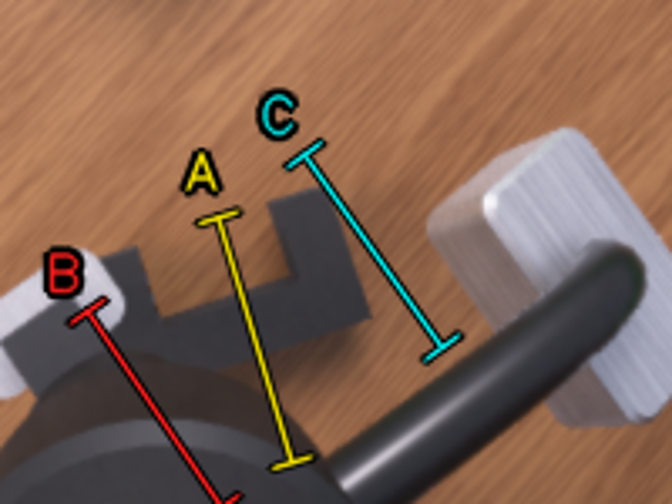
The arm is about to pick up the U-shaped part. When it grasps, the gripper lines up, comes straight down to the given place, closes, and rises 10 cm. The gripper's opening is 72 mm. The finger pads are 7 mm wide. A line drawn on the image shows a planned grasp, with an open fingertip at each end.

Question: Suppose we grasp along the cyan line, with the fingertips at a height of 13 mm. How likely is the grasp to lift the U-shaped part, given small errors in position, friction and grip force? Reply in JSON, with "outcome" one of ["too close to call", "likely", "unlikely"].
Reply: {"outcome": "unlikely"}
